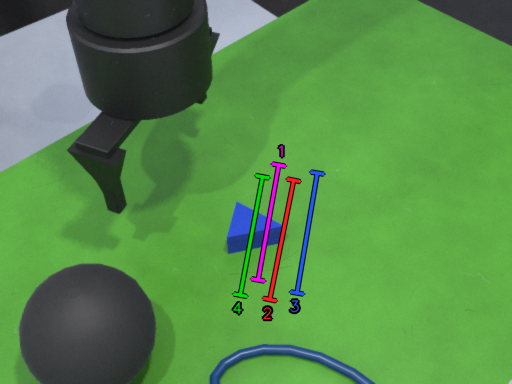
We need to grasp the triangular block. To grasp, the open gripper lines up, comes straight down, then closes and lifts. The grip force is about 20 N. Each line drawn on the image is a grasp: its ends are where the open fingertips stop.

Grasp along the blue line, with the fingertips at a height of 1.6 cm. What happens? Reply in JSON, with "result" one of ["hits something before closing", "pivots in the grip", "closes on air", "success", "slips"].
{"result": "closes on air"}

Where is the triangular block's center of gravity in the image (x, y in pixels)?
(249, 229)
